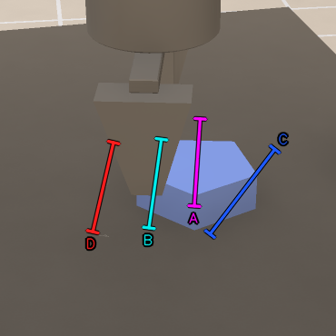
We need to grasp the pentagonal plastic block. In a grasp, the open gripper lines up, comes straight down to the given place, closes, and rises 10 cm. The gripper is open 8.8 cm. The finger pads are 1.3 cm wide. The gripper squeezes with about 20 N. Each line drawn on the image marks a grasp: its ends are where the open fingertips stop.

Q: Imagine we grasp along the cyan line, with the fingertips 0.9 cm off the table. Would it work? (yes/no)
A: yes
